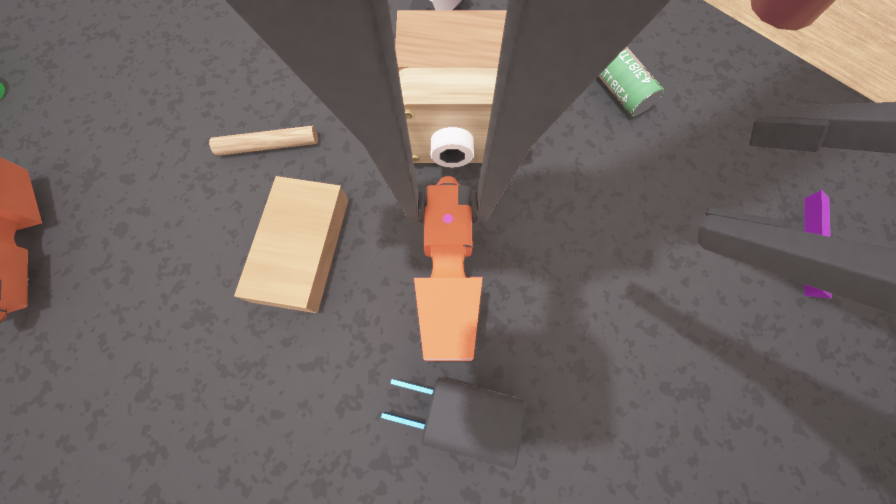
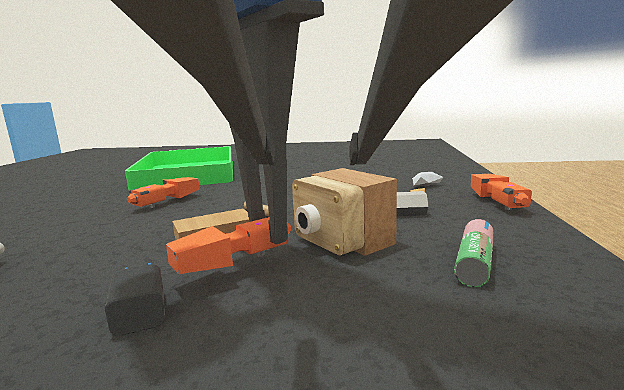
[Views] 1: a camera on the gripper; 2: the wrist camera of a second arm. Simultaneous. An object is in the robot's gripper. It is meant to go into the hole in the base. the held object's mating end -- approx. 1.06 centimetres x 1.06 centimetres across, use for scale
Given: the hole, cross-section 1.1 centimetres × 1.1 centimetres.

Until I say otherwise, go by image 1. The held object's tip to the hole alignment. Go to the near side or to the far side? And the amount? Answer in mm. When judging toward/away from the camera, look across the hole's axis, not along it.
2.7 mm to the near side
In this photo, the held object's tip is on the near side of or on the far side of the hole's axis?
far side
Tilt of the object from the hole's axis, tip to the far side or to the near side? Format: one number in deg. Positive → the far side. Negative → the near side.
1
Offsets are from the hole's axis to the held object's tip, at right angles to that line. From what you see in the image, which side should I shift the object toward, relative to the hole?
The right
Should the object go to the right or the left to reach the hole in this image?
The right
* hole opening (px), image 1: (452,156)
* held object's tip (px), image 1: (447,179)
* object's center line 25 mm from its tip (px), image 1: (448,231)
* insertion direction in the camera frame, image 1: [0.00, -0.95, 0.31]
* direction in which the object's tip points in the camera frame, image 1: [0.00, -0.95, 0.33]
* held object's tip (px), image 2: (288,227)
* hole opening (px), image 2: (302,220)
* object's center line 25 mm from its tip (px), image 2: (255,236)
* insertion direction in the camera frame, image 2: [0.81, -0.19, 0.56]
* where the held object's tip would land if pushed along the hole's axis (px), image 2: (301,223)
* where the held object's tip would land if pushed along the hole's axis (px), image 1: (447,159)
